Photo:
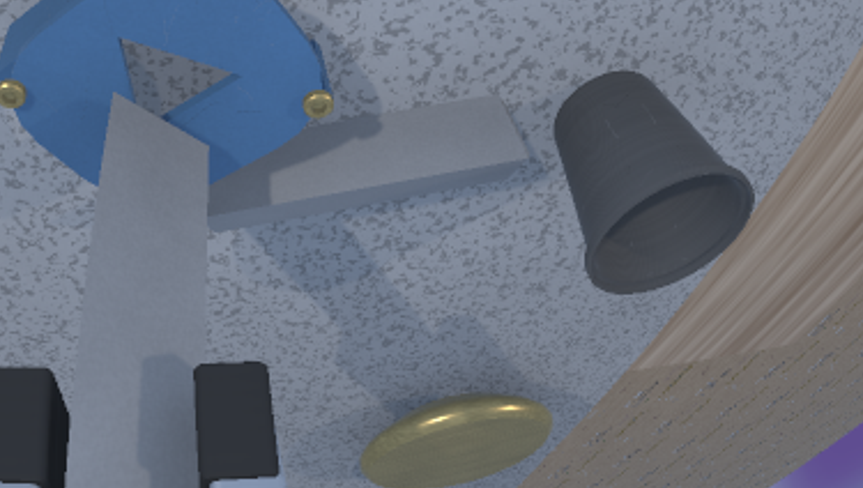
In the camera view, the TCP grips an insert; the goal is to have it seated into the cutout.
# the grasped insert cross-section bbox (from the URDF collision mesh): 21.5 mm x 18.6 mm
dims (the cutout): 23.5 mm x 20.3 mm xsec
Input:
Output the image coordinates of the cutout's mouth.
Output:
x=167, y=85
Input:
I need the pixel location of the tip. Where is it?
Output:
x=143, y=133
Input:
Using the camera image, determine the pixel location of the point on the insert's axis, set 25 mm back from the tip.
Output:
x=132, y=242
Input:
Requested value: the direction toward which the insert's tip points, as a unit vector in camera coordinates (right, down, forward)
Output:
[-0.05, -0.78, 0.62]
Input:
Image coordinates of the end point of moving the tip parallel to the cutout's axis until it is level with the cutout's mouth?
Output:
x=143, y=125
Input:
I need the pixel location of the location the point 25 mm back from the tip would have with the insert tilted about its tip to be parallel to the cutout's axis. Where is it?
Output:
x=139, y=238
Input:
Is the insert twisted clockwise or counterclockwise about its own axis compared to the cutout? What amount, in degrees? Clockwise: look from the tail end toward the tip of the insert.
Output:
16.0 deg clockwise
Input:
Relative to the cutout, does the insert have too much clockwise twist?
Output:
Yes.
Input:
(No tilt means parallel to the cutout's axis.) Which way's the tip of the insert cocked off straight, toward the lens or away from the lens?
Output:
Toward
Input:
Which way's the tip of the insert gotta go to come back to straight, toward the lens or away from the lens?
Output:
Away
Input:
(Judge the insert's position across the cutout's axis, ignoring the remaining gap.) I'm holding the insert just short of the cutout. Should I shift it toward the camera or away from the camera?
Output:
I should shift it toward the camera.
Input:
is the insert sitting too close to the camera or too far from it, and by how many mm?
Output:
too far from the camera, 9.8 mm
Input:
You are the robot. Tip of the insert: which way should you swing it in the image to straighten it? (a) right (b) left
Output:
b
